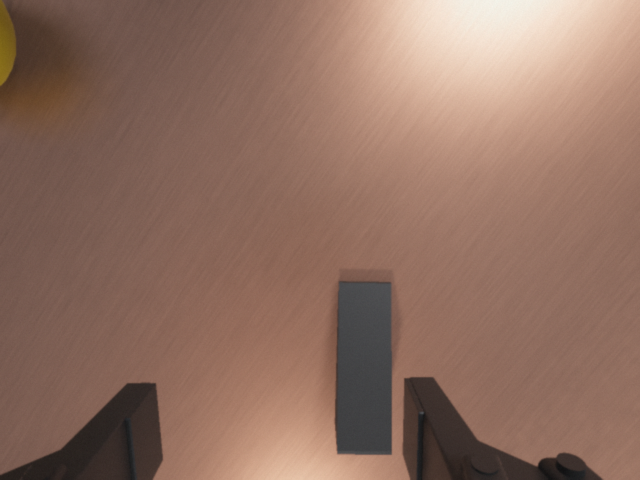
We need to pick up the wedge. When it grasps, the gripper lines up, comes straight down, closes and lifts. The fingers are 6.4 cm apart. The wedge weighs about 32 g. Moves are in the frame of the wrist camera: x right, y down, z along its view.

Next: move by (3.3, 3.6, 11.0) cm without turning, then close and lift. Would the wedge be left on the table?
No

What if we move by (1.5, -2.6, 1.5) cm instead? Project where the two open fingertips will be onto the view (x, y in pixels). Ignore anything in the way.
(229, 312) and (443, 307)

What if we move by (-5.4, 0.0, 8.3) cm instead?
(113, 343) and (251, 340)
